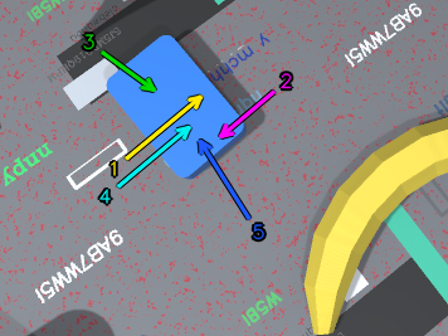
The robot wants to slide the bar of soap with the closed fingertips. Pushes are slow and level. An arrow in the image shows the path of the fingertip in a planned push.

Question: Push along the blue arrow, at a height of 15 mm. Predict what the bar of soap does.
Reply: It slides along with almost no turn.

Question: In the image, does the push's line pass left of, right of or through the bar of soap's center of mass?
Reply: Through it

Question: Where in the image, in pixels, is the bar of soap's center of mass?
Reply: [177, 107]

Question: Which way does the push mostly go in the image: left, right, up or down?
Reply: up

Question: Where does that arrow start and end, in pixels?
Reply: From [248, 217] to [200, 141]
